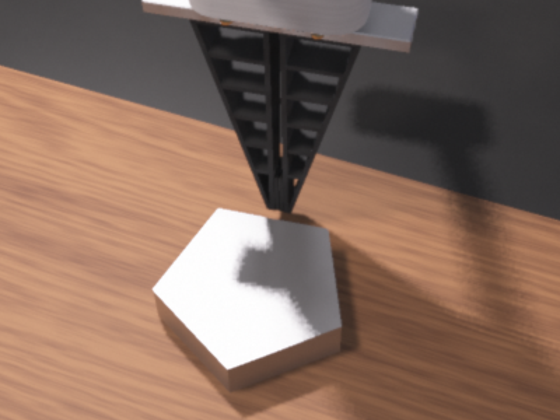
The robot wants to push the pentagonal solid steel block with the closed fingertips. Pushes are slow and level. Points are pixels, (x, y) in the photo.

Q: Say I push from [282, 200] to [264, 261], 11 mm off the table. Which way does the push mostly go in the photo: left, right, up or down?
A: down

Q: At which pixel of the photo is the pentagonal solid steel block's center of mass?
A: [254, 295]

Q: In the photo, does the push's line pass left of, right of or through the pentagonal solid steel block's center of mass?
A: Through it

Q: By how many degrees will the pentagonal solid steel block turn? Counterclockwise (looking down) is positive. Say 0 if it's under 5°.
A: 0
